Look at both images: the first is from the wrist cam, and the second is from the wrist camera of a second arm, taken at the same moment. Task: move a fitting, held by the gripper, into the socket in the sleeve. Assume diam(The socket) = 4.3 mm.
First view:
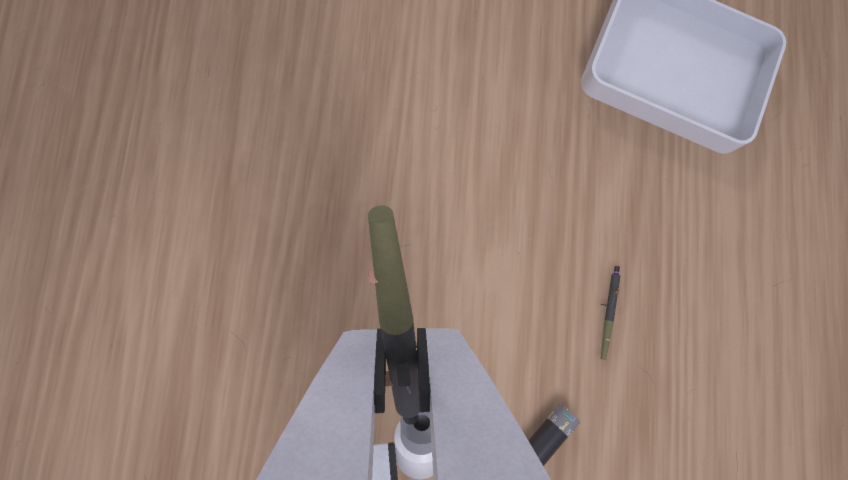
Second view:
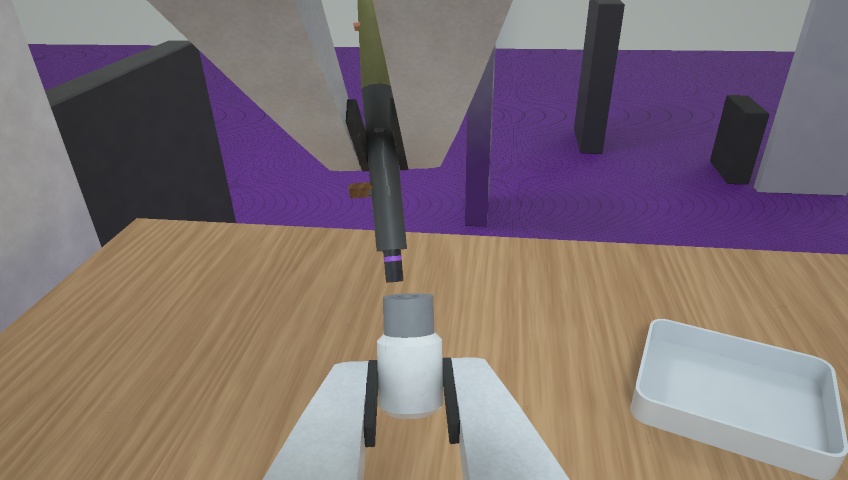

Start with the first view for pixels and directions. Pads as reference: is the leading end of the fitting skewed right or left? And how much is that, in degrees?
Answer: 4.2° right

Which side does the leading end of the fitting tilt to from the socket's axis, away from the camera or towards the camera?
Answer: towards

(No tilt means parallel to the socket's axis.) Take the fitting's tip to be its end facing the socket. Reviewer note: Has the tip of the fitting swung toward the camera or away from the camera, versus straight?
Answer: The tip has swung 3.3° toward the camera.

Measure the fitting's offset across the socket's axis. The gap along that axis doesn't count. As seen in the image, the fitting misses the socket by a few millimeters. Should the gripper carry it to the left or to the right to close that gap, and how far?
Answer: To the right, 2.7 mm

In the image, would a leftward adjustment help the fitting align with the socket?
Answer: No
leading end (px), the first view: (410, 417)
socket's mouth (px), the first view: (421, 422)
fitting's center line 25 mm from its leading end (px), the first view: (402, 364)
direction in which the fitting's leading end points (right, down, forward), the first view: [0.05, 0.68, 0.74]
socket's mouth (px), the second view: (408, 296)
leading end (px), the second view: (394, 281)
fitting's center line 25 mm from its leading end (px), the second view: (383, 163)
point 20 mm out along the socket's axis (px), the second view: (405, 200)
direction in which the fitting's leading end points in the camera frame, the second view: [0.10, 0.99, -0.05]
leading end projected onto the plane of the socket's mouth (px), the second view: (395, 296)
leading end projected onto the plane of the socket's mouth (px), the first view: (410, 422)
